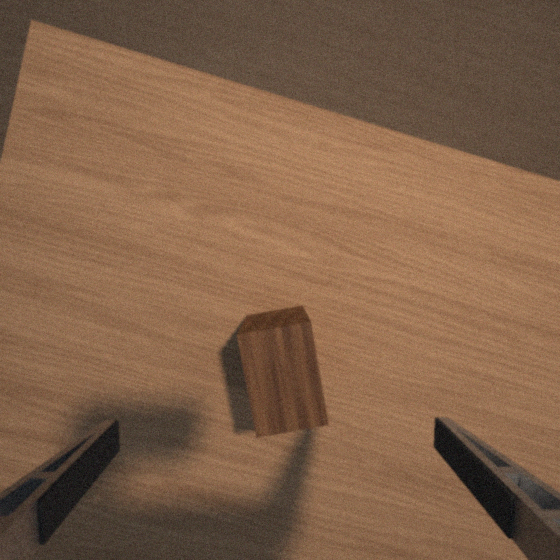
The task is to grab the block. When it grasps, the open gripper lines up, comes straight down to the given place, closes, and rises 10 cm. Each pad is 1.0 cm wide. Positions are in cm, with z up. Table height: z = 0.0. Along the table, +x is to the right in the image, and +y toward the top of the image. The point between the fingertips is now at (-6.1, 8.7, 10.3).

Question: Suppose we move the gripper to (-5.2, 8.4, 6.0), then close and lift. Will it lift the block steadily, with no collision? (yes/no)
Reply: no

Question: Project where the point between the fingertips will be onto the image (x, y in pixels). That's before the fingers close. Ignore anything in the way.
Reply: (295, 386)
